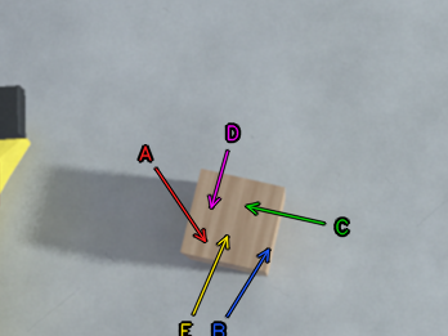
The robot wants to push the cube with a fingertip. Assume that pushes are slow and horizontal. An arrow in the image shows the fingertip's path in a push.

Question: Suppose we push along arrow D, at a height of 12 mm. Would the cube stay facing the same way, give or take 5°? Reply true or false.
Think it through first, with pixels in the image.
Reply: The push goes from [227, 151] to [211, 207].
In the image, it goes mostly down.
The center of mass is at [235, 224].
The push's line passes left of the center of mass.
Pushing down, left of the center of mass, turns it counterclockwise.
Answer: false
